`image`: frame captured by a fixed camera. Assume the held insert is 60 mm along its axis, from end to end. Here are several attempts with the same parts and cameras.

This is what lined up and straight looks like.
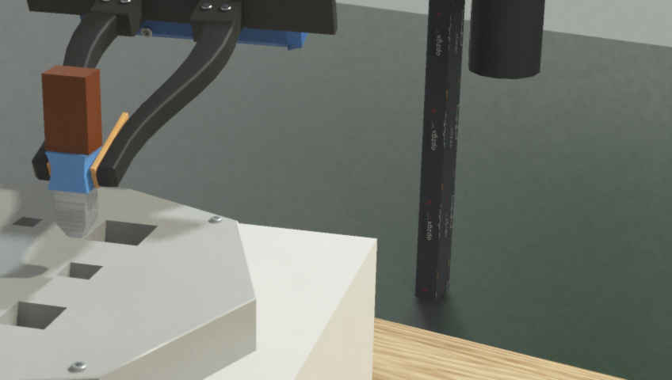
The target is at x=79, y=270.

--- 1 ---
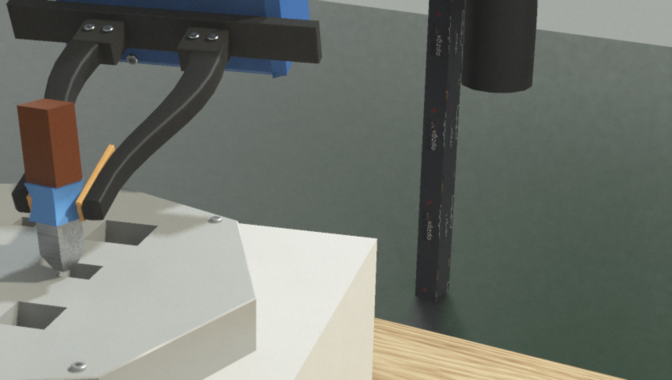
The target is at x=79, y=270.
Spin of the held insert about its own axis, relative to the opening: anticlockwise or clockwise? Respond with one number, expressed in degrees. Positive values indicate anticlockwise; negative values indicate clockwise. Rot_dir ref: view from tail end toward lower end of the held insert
-24
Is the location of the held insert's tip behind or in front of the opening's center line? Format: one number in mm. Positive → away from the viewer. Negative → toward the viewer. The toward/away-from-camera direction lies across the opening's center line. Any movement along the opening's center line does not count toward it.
-3
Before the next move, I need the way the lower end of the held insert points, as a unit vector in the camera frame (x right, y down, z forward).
[0.05, 0.96, 0.28]

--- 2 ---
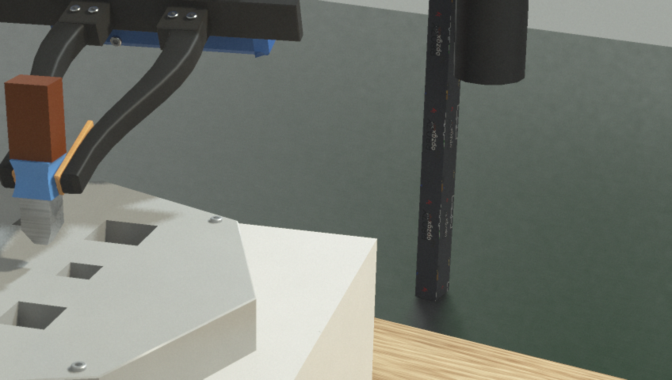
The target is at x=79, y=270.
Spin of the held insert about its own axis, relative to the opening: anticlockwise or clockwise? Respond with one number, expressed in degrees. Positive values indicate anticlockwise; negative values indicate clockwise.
0
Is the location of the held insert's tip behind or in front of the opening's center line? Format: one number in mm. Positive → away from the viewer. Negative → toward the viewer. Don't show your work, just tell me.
8
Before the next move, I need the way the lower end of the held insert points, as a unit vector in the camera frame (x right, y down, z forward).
[-0.01, 0.94, 0.33]

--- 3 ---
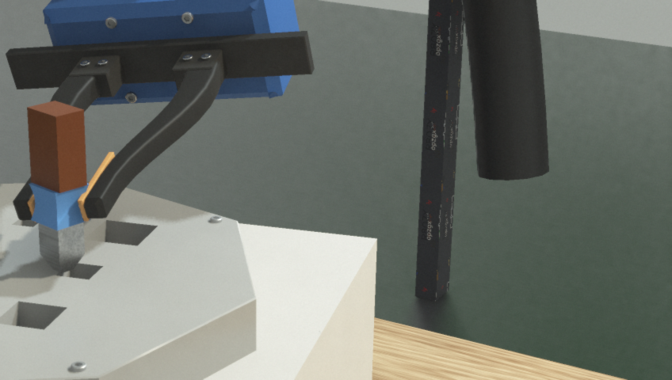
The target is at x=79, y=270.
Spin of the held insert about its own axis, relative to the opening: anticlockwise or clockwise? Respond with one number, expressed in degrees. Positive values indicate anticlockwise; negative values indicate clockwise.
-27
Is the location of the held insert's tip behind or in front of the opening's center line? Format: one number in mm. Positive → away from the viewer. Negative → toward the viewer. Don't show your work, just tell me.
2
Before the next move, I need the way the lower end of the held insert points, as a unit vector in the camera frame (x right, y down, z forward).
[-0.02, 0.94, 0.34]

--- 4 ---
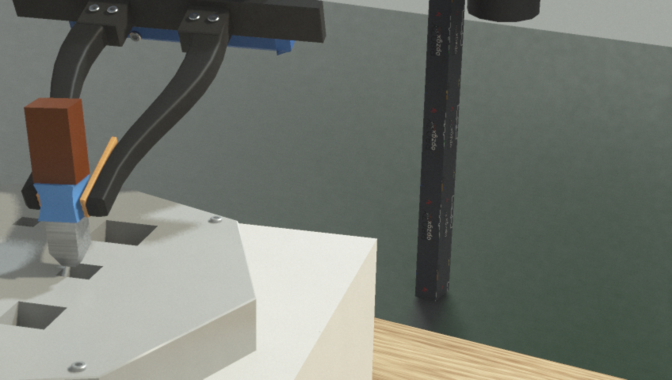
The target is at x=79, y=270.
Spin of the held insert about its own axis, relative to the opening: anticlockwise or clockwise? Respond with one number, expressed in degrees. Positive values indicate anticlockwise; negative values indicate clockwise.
0
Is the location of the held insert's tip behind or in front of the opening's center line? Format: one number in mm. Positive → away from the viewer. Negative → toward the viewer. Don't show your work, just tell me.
1
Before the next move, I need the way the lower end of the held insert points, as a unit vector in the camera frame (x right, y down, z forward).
[0.04, 0.94, 0.34]

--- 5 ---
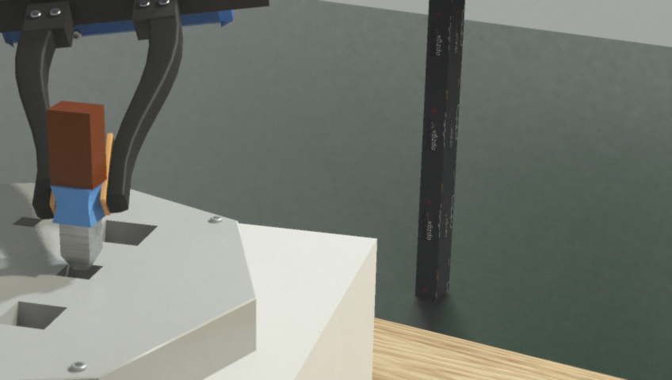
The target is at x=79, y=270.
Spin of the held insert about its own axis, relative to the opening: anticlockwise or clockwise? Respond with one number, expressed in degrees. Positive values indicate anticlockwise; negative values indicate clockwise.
-1
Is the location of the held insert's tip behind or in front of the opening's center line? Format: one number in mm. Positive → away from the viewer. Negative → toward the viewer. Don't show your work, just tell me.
3
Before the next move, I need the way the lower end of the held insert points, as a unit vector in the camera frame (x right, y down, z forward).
[-0.02, 0.94, 0.34]

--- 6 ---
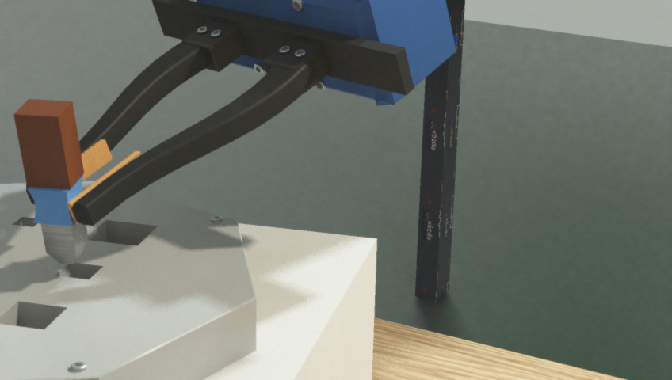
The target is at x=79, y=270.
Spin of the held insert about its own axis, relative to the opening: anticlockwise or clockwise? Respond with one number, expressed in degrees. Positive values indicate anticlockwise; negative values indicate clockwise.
0
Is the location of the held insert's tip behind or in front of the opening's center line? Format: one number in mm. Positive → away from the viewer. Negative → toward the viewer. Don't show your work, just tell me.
-2
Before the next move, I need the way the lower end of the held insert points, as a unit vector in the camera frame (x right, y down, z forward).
[0.05, 0.87, 0.48]

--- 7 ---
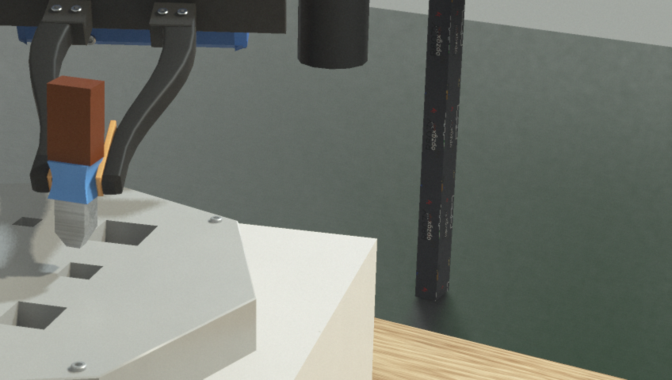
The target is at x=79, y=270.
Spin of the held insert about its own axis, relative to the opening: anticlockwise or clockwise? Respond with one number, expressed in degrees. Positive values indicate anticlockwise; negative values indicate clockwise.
0
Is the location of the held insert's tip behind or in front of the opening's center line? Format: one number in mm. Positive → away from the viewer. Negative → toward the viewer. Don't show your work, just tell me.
1
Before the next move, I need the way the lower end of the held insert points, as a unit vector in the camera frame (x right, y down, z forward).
[-0.06, 0.94, 0.33]
